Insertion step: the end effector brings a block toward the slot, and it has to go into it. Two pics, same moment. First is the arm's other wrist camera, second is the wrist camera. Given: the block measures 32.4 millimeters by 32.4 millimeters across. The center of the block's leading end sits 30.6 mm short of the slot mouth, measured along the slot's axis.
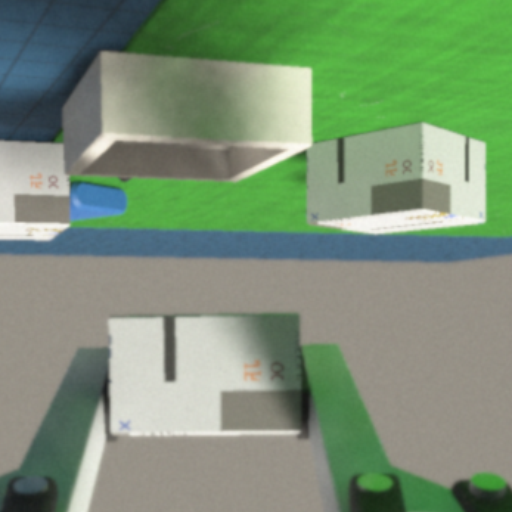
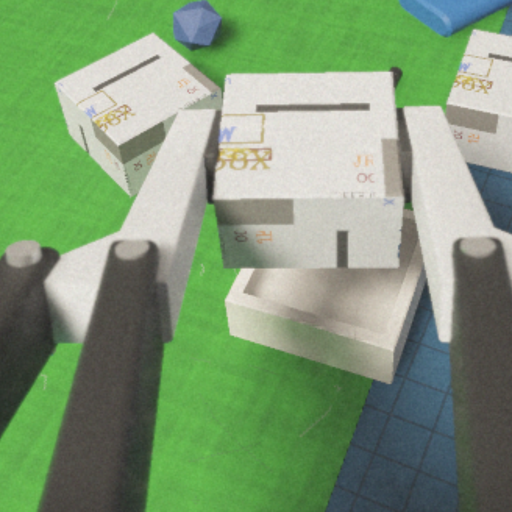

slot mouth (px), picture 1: x=179, y=162
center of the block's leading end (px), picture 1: x=205, y=316
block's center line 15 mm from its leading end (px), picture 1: x=207, y=396
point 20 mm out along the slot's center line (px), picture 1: x=180, y=264
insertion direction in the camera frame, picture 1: [-0.02, -1.00, -0.06]
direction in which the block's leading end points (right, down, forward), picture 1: [-0.02, -1.00, -0.06]
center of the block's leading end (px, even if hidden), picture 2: x=310, y=203
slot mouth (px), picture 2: x=335, y=256
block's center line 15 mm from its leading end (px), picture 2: x=309, y=150
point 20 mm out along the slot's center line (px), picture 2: x=335, y=199
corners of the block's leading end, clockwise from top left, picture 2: x=236, y=148, x=386, y=146, x=395, y=267, x=226, y=268
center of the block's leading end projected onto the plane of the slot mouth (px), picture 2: x=313, y=294
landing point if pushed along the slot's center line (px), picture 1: x=203, y=150
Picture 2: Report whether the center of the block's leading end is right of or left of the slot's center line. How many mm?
5.1 mm left
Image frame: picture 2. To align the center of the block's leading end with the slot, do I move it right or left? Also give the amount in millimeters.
5.1 mm right
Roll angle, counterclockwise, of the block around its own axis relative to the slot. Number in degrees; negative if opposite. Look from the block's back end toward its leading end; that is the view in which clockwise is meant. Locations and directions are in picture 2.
19.7
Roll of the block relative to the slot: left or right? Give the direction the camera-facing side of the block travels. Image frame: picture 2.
right
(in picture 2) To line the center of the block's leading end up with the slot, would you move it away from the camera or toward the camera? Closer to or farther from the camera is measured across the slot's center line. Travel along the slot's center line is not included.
away
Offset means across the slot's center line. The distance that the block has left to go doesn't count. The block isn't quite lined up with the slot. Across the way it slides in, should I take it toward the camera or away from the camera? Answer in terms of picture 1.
away
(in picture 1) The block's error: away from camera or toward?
Toward the camera.
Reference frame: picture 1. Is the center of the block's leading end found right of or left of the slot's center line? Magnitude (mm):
4.7 mm right
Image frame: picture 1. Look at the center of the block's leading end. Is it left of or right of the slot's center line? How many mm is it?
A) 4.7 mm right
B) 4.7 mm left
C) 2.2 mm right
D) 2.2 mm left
A
